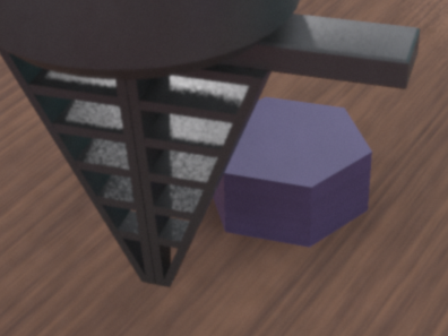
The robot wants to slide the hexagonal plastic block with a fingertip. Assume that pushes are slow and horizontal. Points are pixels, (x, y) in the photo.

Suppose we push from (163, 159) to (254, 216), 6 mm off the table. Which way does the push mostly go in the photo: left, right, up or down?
right

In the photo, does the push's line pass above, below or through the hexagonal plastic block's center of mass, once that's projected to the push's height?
Below it

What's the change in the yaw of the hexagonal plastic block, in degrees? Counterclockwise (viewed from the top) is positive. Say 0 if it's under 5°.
47
